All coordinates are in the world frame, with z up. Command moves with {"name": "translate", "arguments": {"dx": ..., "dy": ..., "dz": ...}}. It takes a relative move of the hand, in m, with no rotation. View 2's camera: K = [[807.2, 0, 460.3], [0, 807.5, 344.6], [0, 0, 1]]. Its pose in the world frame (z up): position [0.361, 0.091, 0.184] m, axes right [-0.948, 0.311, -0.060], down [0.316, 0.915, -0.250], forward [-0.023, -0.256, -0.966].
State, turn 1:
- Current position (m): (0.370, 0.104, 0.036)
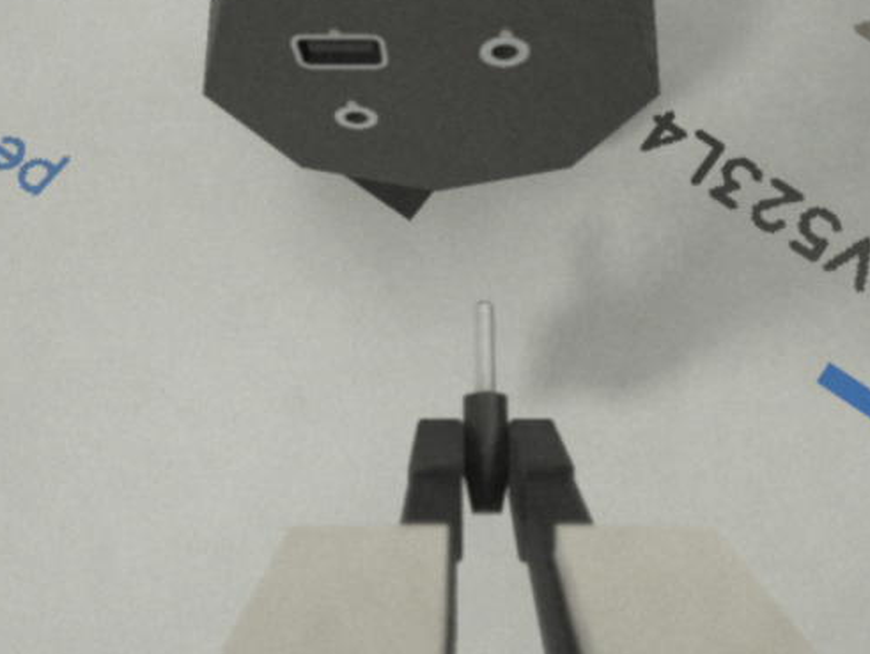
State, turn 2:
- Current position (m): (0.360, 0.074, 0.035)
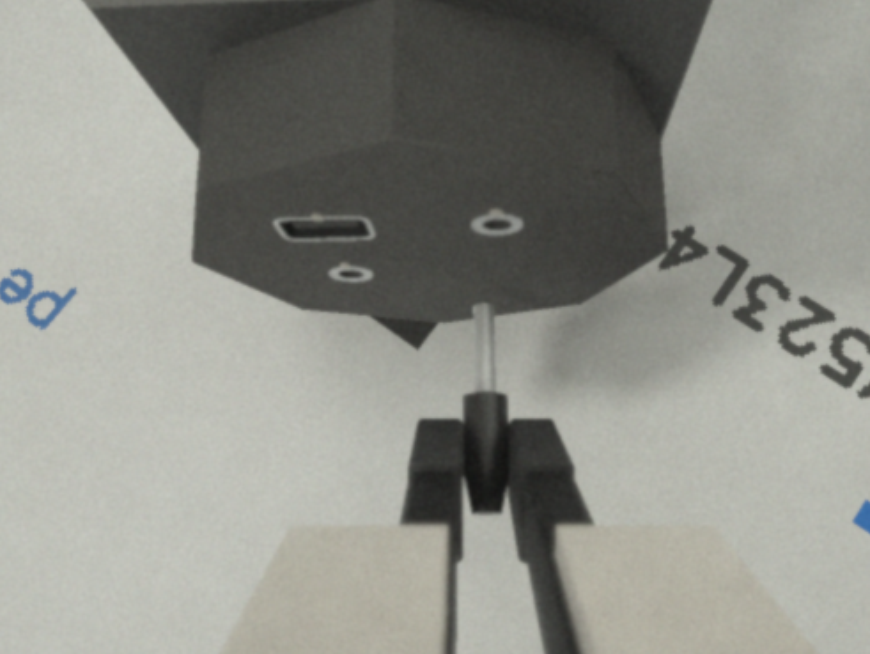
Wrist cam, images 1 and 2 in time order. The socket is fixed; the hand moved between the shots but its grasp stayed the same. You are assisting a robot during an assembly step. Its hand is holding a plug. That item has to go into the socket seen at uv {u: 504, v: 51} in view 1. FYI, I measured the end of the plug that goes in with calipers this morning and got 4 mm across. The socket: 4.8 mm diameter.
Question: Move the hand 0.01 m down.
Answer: {"name": "translate", "arguments": {"dx": 0.000, "dy": 0.000, "dz": -0.010}}

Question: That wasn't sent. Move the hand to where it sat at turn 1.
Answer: {"name": "translate", "arguments": {"dx": 0.010, "dy": 0.030, "dz": 0.001}}
